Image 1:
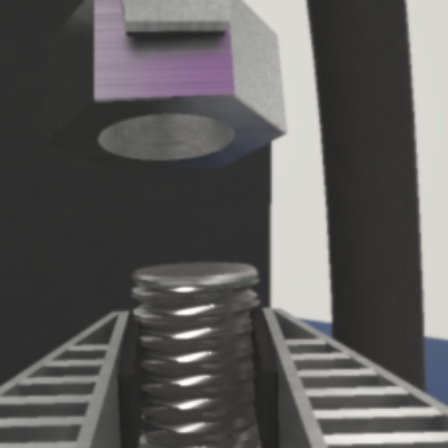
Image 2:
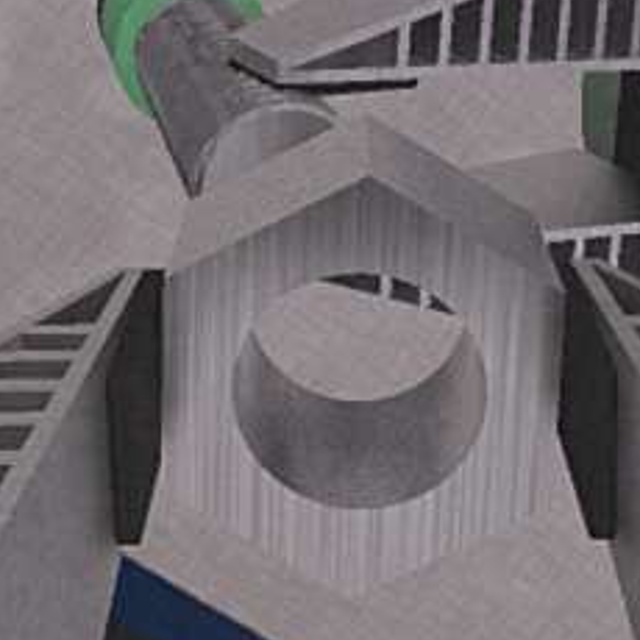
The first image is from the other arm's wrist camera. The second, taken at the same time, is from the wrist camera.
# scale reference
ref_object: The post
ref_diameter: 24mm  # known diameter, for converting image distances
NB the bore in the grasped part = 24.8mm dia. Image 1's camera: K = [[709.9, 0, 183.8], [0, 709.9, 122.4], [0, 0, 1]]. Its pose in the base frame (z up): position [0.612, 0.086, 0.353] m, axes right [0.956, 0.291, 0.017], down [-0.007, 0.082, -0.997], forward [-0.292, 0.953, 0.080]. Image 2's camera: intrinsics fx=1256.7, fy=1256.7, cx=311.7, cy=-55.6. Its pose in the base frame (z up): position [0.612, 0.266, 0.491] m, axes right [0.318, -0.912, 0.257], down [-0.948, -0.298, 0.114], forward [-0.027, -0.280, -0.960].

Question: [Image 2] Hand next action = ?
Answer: Tilt the grasped part's rear end 16° to the right, pivoting on its leading end. Shift the grasped part 3 mm to the left and 4 mm toward the top of the picture. Then slide it straight on.
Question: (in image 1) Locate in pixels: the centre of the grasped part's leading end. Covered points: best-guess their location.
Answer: (166, 139)
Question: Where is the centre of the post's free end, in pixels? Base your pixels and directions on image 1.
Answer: (194, 269)
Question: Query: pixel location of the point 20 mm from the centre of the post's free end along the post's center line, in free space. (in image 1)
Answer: (190, 160)
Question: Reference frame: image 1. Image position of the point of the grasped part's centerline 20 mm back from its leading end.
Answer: (163, 41)
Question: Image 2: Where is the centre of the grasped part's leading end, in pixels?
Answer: (357, 299)
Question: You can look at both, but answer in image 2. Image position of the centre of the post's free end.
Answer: (284, 190)
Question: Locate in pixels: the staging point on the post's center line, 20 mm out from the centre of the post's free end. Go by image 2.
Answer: (323, 251)
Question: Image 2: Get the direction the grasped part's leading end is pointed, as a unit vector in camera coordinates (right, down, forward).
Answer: [0.02, -0.17, 0.99]
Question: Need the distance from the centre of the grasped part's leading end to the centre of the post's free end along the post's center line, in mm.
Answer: 24 mm
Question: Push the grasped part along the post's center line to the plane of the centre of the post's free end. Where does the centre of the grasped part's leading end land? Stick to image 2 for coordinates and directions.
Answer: (306, 219)
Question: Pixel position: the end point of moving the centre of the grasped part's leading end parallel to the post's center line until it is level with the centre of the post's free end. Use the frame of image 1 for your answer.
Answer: (171, 272)
